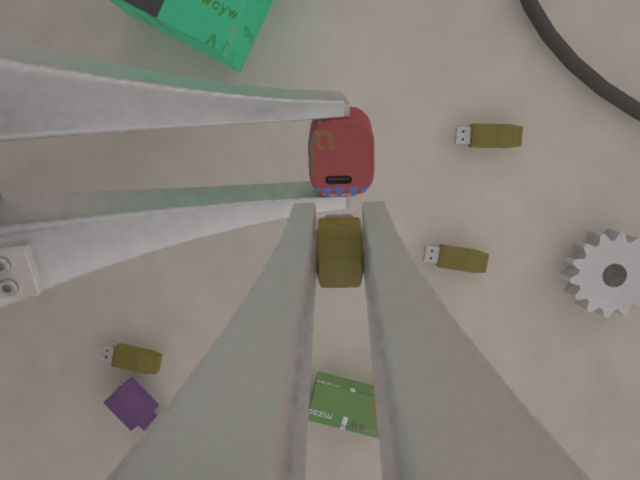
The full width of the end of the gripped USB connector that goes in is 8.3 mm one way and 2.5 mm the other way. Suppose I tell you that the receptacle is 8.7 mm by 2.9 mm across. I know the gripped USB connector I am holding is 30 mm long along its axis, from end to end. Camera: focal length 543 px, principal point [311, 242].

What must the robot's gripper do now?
It's lined up and straight, so guide it straight in.
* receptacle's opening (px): [338, 179]
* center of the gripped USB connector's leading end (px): [339, 218]
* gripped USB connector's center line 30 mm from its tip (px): [340, 275]
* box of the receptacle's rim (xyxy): [324, 175, 352, 184]
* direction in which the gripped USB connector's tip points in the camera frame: [0.04, -0.46, 0.89]
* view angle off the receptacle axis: 21°
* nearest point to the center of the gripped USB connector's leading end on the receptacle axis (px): [339, 218]
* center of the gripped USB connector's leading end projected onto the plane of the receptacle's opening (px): [338, 179]
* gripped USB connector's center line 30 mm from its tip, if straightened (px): [340, 275]
